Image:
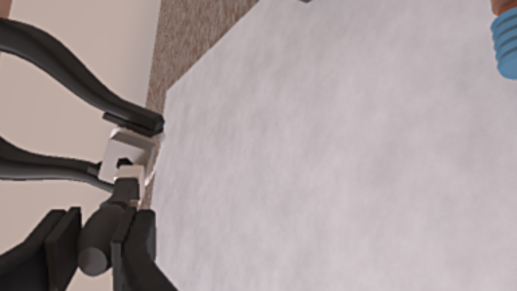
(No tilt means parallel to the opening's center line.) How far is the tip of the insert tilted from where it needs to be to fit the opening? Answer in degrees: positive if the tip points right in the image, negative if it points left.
-3°
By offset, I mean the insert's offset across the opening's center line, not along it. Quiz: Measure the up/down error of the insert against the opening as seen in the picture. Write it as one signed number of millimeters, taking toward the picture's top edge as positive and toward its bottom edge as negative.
-1.8 mm
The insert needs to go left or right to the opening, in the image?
Left
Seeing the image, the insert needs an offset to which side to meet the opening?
The left
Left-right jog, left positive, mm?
4.1 mm
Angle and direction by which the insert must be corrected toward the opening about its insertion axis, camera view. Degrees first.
19° clockwise
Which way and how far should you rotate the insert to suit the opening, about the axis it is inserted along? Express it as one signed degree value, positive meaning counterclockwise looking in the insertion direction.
-19°
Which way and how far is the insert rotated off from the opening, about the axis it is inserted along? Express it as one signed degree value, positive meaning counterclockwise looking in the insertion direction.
+19°
